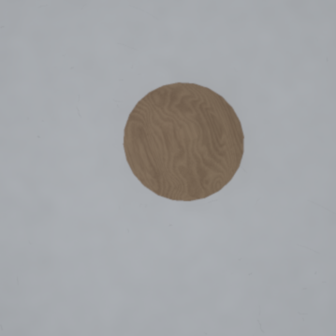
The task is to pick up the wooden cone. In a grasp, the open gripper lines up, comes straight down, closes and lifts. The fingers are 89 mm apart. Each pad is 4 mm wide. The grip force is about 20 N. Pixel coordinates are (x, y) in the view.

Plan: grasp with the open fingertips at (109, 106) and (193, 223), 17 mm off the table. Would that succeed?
No
